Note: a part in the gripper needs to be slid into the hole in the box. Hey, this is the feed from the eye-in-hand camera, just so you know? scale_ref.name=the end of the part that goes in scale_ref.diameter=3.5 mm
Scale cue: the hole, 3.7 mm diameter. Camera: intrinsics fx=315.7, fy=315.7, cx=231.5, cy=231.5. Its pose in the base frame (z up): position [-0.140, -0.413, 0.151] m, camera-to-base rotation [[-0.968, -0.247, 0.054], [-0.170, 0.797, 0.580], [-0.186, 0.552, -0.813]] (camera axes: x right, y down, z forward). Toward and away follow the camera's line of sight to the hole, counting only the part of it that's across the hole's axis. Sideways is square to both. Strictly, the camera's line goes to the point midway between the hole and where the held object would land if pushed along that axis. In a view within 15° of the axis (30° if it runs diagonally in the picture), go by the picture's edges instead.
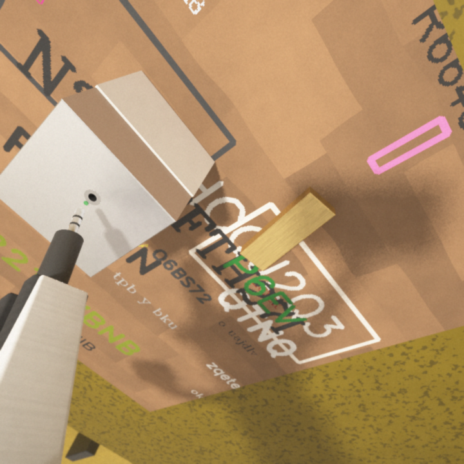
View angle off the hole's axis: 44°
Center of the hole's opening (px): (92, 197)

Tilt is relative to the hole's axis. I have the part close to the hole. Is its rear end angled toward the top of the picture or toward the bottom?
Bottom

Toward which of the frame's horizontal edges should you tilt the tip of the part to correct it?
Toward the bottom edge

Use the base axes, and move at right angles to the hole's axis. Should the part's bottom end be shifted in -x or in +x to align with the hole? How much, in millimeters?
+x, 0.2 mm
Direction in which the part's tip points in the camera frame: [0.00, -0.78, 0.63]
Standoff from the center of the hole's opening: 8.6 mm

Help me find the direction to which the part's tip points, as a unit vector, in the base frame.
[0.23, -0.25, -0.94]
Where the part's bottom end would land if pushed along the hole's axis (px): (93, 199)

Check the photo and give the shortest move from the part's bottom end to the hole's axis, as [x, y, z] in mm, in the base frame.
[0.2, -0.9, 0.0]
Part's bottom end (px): (81, 209)
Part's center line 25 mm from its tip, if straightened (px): (37, 247)
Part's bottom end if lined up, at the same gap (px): (80, 207)
